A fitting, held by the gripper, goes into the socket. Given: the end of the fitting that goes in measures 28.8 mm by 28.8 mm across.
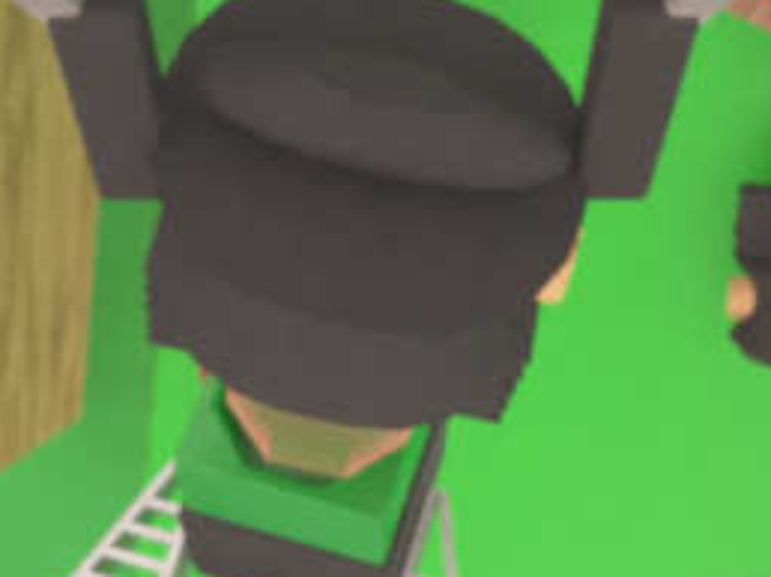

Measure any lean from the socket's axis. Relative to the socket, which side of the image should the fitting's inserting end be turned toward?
Right

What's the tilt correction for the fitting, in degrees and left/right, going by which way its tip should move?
7° right

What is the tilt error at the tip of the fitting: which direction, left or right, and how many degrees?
Left, 7°

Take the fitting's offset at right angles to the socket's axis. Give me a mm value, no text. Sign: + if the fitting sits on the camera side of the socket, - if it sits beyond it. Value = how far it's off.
4

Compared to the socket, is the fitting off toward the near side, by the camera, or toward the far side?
Toward the near side, 4 mm.

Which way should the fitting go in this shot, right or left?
It should go left.

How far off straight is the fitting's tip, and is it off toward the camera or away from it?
3°, away from the camera

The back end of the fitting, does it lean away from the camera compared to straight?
No
